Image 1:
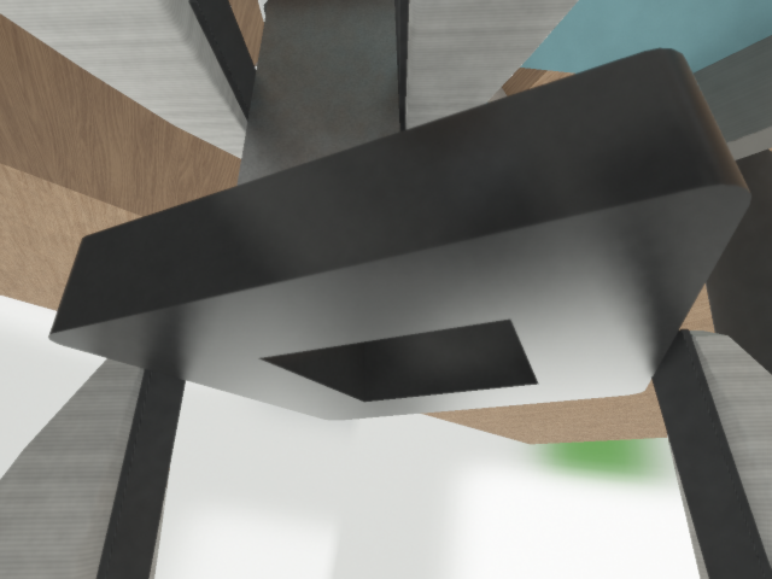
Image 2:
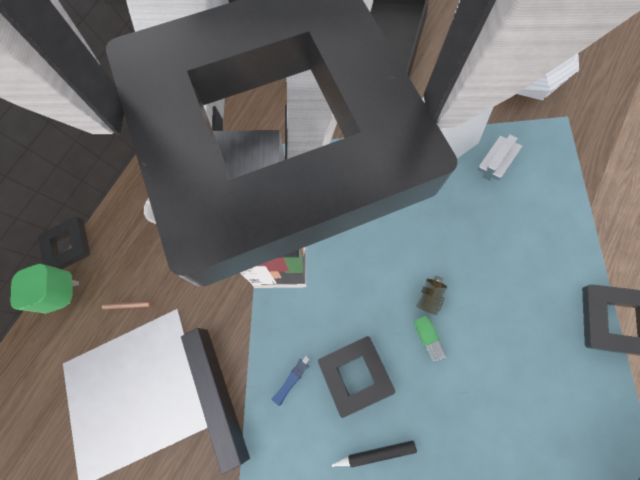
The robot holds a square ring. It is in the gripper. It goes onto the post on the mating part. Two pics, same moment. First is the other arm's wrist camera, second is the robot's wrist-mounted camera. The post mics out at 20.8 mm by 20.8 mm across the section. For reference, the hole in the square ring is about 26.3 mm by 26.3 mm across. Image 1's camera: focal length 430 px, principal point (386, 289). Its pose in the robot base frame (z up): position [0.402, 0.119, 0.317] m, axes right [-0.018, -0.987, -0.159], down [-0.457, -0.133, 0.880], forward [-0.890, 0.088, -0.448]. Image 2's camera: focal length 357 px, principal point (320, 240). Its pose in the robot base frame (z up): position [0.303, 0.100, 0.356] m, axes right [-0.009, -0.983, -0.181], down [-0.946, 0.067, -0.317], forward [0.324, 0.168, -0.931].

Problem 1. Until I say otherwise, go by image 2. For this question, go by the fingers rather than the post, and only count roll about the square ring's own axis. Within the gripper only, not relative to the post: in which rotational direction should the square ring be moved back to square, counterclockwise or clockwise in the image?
Clockwise
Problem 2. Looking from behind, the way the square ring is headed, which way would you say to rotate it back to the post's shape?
Clockwise.
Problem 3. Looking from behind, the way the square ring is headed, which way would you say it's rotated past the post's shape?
Counterclockwise.
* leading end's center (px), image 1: (412, 294)
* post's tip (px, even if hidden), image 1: (330, 231)
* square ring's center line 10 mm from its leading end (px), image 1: (415, 368)
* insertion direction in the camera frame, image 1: [-0.02, -0.90, 0.43]
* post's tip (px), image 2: (237, 166)
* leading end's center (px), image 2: (277, 132)
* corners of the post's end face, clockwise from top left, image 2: (199, 131), (279, 129), (278, 204), (191, 205)
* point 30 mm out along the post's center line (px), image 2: (196, 78)
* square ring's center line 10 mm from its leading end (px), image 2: (271, 102)
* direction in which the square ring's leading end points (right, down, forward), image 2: [0.01, 0.30, 0.95]
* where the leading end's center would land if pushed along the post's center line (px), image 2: (283, 158)
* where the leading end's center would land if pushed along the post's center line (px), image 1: (408, 222)
